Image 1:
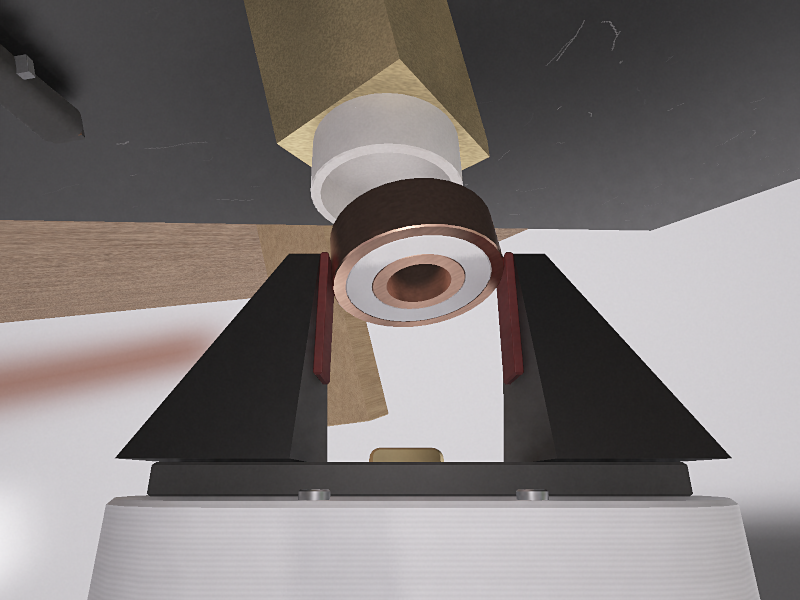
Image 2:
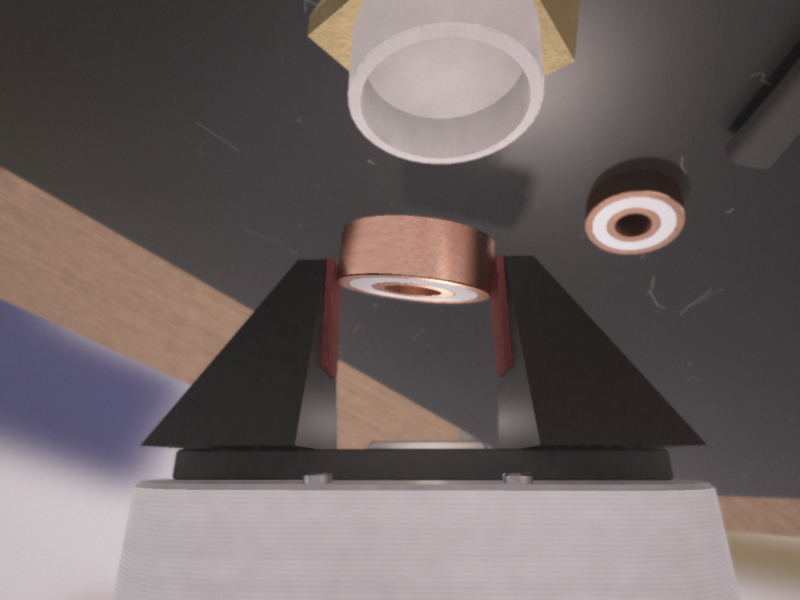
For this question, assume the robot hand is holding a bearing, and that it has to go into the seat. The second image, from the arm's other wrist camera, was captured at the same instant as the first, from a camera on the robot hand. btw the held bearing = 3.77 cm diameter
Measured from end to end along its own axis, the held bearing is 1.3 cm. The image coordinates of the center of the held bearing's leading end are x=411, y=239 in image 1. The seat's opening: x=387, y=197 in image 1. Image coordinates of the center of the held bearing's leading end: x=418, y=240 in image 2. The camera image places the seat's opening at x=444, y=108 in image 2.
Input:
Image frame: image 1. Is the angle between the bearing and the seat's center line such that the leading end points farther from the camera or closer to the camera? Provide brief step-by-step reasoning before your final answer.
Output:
If it were straight, the bearing would be seen about 59° from end-on
It's seen about 50° from end-on
Its tail end leans 59 - 50 = 9° closer to the camera, so its leading end points farther from the camera
Answer: farther

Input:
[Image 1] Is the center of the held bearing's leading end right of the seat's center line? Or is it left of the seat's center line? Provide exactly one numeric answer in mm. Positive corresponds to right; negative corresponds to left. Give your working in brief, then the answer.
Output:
Leading end at x=411, y=239, seat at x=387, y=197
Gap along the axis ≈ 24.6 mm
Pushed straight in, it lands at x=407, y=155
Its miss has a component of 21.5 px right
Scale that way ≈ 3.7 px/mm
Offset = 21.5 / 3.7 = 5.8 mm
Answer: 5.8

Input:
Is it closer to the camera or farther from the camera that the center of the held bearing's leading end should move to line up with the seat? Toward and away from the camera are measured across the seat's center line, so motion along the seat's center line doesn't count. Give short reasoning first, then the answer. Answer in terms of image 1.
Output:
Image 1: leading end at x=411, y=239, seat at x=387, y=197
Image 2: leading end at x=418, y=240, seat at x=444, y=108
Let g be the gap along the axis, d the offset away from image 1's camera, and s the offset to the right in image 1
s ≈ 5.8 mm
In image 1 it looks 9.6 mm out along the axis: 0.81 g + 0.59 d - 0.01 s = 9.6
In image 2 it looks 30.0 mm out along the axis: 0.76 g - 0.64 d - 0.02 s = 30.0
Solving: g = 24.8 mm, d = -17.6 mm
Answer: farther

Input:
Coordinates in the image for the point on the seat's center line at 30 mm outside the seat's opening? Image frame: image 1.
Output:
x=389, y=292

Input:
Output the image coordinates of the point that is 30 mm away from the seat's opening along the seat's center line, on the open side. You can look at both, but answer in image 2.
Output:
x=444, y=229

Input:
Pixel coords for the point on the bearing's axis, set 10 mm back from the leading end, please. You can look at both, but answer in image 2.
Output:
x=414, y=279

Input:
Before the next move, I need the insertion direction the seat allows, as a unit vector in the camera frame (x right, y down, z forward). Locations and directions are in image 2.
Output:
[0.03, -0.96, 0.29]

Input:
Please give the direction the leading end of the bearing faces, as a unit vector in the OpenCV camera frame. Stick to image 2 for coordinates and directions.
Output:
[0.10, -0.99, 0.13]

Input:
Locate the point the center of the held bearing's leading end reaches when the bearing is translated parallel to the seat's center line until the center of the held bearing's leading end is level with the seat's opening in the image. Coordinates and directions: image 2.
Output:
x=419, y=155

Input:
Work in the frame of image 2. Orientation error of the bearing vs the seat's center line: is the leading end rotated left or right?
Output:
right

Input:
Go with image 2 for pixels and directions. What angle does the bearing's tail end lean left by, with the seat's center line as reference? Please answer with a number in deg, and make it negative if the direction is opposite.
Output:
5
